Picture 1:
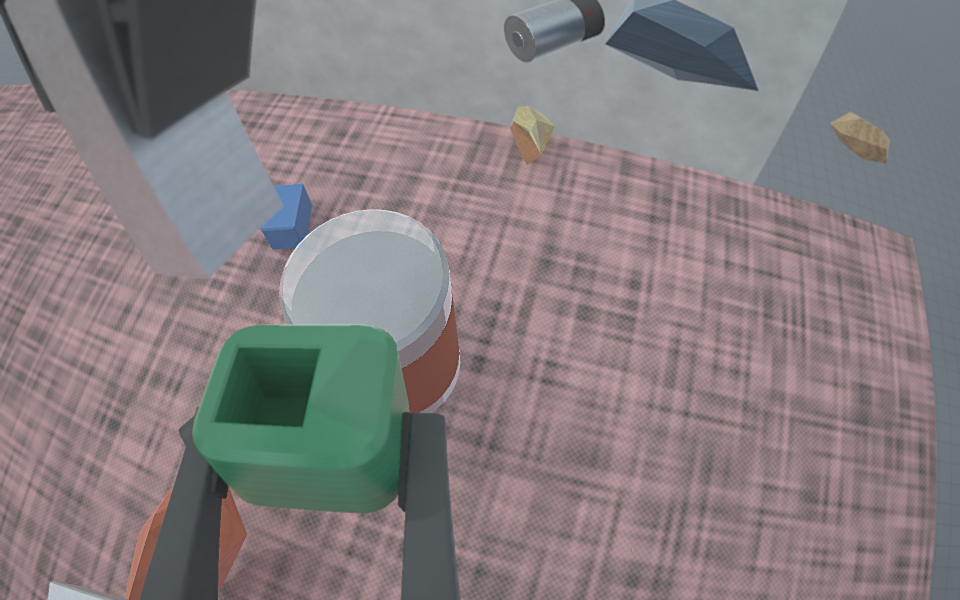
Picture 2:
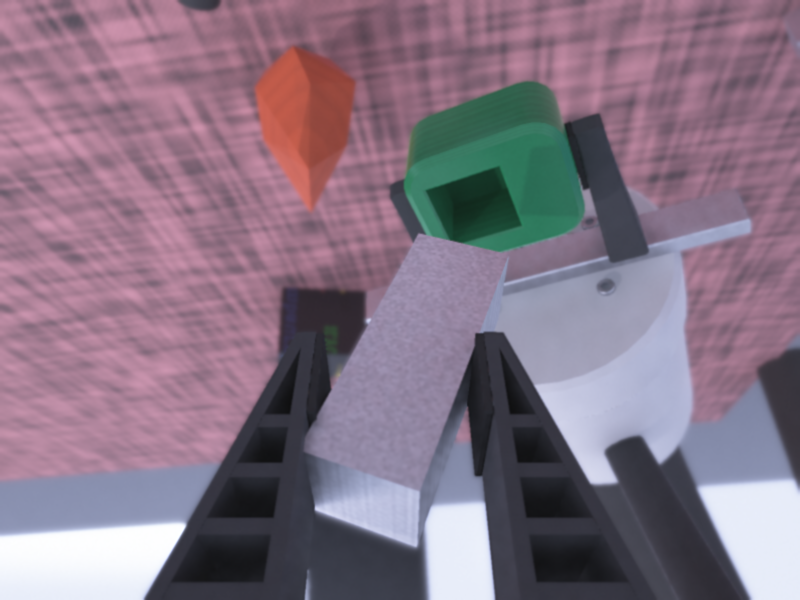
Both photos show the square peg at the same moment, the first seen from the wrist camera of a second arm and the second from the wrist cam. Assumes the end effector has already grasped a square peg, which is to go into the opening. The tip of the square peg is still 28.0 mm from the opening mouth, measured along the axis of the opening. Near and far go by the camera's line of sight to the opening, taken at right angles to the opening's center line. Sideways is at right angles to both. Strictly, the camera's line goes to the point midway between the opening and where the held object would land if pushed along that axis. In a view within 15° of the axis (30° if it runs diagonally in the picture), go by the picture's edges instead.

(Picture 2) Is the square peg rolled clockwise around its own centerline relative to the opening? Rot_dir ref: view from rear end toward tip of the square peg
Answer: Yes
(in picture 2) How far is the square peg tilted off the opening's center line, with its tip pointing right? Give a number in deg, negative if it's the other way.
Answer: 16
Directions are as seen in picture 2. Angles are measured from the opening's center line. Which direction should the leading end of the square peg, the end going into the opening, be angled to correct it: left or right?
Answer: left
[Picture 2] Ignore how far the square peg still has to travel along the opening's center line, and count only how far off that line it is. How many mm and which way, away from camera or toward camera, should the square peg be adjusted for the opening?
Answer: 4.9 mm away from the camera.
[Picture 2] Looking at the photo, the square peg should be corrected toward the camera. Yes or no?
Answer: No
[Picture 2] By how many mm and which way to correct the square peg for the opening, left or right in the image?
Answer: 3.1 mm right
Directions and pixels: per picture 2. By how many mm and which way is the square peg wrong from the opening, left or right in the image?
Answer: 3.1 mm left
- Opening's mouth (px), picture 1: (266, 382)
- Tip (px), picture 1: (216, 240)
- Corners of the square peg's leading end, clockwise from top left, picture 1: (154, 273), (222, 210), (283, 206), (208, 278)
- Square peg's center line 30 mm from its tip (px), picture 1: (119, 62)
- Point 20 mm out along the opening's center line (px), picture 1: (228, 304)
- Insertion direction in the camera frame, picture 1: [0.01, 0.70, 0.72]
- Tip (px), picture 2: (459, 278)
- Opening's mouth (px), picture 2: (474, 209)
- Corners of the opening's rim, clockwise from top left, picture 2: (425, 191), (499, 167), (522, 227), (452, 247)
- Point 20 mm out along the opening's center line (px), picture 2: (475, 269)
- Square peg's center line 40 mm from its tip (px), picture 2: (379, 458)
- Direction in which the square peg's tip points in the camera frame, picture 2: [0.35, -0.66, 0.66]
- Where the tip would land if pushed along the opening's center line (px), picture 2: (460, 191)
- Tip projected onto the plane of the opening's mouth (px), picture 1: (267, 357)
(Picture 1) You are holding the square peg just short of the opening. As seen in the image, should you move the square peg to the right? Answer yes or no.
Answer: No
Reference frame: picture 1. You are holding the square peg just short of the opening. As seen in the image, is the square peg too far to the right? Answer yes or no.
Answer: Yes
